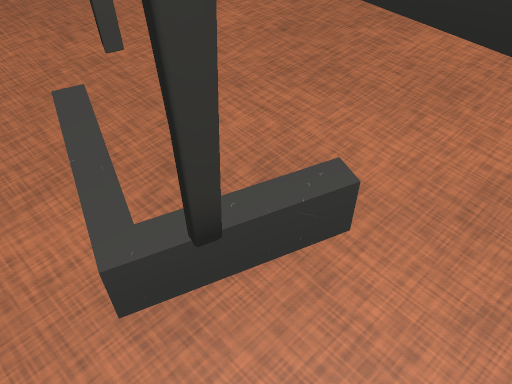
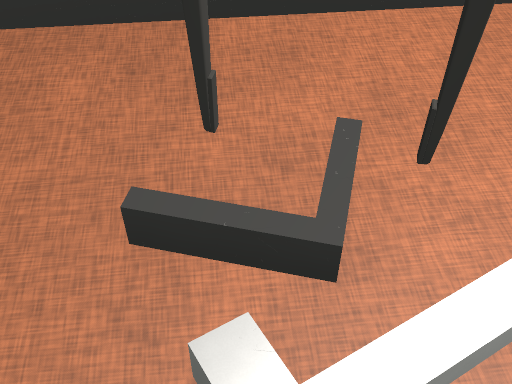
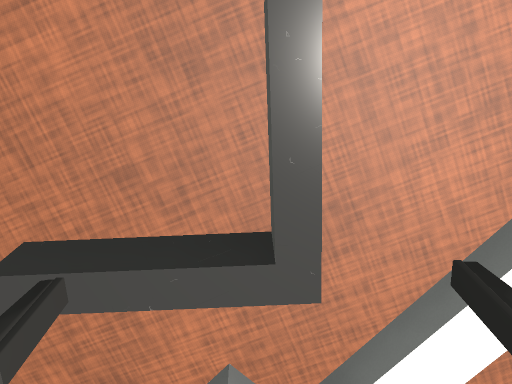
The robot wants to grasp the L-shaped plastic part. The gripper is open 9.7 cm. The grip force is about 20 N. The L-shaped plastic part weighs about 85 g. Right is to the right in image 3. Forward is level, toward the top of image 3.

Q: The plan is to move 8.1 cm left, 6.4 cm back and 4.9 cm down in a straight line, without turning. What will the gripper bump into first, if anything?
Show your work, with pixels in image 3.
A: Path of the gripper's tip: (259, 280) to (51, 368)
Height above the table: 6.7 cm to 1.8 cm
Nothing is in the way.
Answer: Nothing
